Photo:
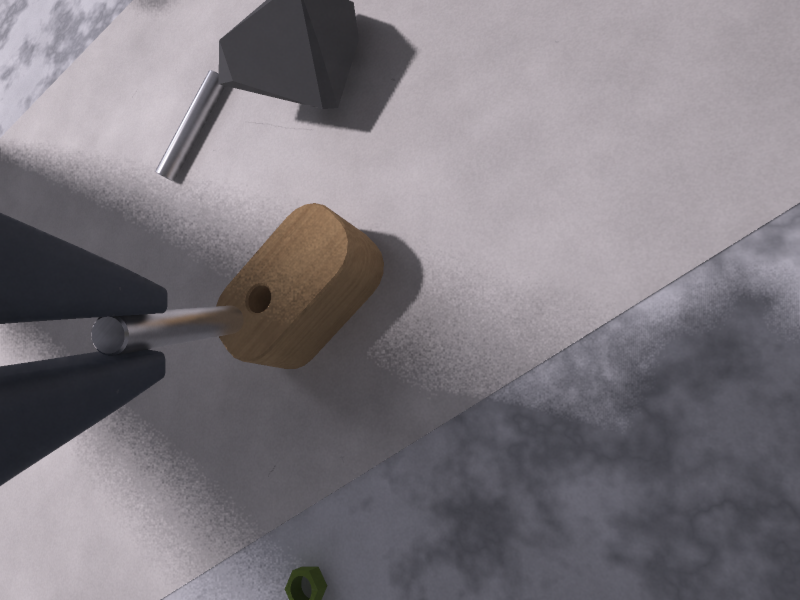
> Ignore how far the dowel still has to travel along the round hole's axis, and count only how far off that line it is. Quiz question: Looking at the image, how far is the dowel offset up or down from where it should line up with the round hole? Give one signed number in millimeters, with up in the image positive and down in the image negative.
-7.9 mm
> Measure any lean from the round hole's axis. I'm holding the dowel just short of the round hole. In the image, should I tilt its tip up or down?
Down
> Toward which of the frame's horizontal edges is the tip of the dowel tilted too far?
Toward the top edge
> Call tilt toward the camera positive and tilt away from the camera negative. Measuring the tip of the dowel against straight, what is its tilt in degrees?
-19°
